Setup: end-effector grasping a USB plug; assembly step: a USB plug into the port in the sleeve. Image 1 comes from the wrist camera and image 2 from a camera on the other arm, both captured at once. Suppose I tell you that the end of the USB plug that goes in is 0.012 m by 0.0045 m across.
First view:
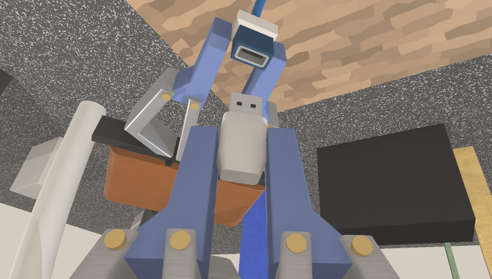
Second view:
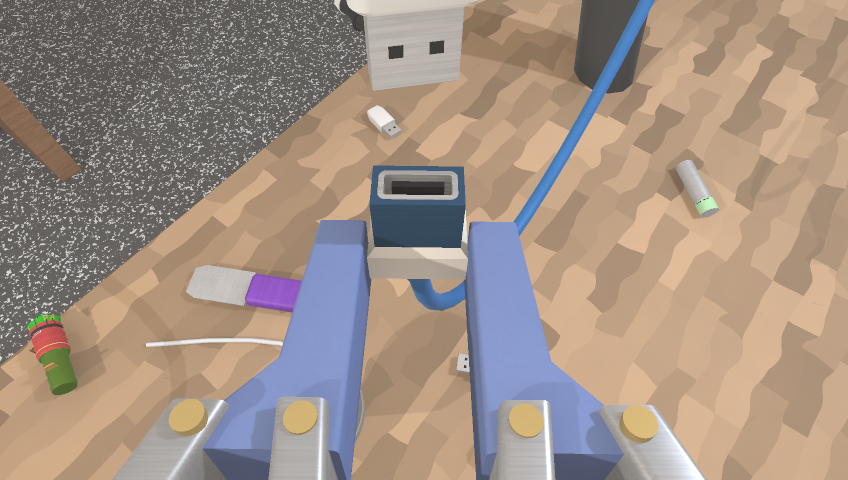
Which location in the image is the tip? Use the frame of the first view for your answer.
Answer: (245, 98)
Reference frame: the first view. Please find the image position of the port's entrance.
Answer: (251, 56)
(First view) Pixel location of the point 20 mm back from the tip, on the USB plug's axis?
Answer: (242, 138)
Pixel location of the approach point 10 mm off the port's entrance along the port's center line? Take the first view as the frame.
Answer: (250, 71)
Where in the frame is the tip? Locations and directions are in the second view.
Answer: (413, 76)
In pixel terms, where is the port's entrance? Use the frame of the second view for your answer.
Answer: (417, 184)
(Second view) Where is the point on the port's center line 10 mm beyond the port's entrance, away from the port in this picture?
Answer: (417, 144)
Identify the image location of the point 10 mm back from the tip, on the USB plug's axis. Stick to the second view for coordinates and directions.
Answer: (412, 8)
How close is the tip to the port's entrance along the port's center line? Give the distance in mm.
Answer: 24.5 mm
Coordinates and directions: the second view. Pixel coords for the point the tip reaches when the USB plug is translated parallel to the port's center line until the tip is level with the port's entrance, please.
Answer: (414, 192)
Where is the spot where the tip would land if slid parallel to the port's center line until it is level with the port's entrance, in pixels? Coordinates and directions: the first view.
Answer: (248, 59)
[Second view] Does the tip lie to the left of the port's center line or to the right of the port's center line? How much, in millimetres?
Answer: 0.6 mm left
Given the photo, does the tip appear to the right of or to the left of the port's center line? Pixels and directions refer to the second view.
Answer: left
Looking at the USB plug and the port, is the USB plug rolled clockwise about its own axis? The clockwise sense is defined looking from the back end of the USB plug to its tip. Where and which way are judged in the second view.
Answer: no
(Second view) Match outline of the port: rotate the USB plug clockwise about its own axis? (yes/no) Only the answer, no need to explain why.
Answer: yes
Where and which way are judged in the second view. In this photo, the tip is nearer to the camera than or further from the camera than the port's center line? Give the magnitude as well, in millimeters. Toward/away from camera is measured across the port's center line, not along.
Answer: 1.8 mm nearer
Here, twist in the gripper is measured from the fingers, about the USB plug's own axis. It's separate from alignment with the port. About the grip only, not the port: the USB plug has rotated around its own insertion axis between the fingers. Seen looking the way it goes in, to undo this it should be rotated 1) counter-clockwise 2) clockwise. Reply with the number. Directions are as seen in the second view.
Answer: 1
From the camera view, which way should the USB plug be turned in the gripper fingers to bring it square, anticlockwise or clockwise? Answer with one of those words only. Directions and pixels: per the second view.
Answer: anticlockwise
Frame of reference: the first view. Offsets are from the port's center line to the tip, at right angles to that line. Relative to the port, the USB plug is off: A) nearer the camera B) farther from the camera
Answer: B
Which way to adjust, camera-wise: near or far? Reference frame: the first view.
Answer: Near.
